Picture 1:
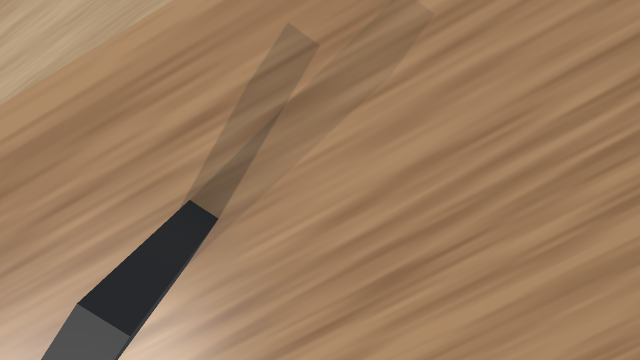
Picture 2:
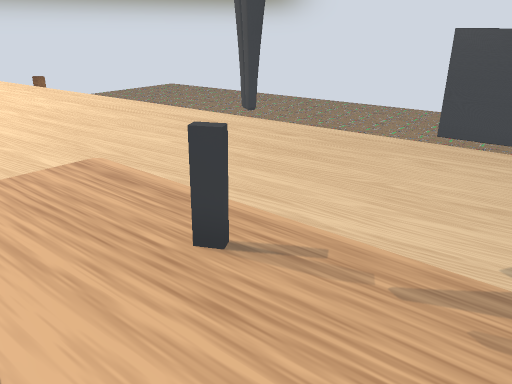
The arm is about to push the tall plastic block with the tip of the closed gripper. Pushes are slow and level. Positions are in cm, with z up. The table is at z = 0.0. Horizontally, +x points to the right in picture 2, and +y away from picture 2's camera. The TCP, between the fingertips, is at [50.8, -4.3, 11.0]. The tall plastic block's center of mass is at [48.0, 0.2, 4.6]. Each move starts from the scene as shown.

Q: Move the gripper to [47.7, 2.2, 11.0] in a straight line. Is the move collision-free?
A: Yes

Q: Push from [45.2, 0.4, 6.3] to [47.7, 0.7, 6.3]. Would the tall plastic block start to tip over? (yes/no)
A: yes
